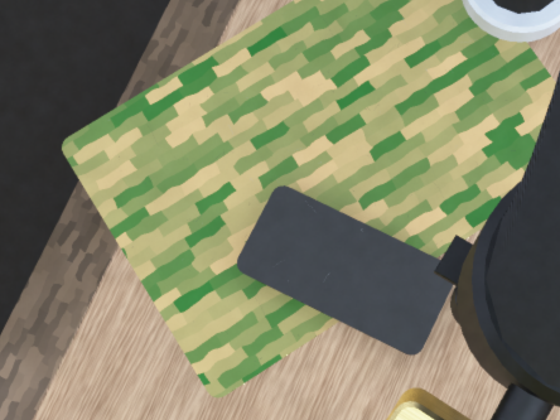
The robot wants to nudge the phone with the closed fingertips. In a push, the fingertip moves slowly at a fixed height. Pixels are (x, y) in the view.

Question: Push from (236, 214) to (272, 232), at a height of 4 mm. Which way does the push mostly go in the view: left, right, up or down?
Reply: right

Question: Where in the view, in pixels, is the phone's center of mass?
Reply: (346, 269)

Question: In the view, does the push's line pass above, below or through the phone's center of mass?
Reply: Through it

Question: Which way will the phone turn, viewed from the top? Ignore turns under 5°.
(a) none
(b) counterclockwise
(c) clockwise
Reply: a
